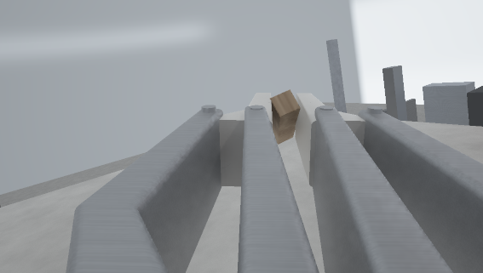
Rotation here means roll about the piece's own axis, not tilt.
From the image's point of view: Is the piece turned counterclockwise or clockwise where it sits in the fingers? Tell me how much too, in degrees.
counterclockwise, 26 deg
